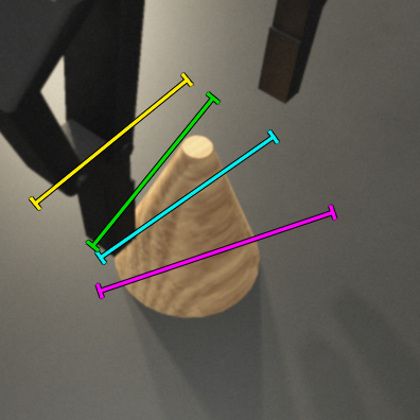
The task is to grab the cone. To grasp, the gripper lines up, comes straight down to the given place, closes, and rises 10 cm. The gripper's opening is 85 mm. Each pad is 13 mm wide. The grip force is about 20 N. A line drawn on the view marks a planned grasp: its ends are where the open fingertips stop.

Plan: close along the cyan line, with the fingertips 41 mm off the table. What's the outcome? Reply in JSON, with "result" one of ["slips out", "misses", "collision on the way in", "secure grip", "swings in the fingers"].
{"result": "secure grip"}
